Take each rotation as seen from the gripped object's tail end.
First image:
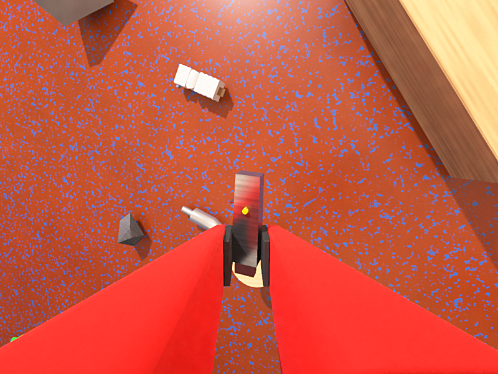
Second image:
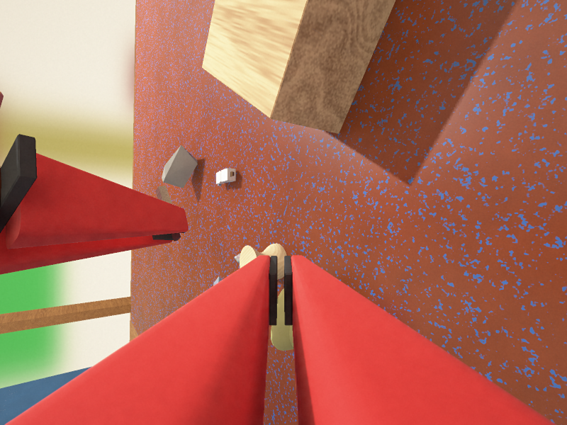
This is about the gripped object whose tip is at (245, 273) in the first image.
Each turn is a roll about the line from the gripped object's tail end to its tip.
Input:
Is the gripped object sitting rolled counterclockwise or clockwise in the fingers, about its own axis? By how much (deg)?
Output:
Clockwise, 18°
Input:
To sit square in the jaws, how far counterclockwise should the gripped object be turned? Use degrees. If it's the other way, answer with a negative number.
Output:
18
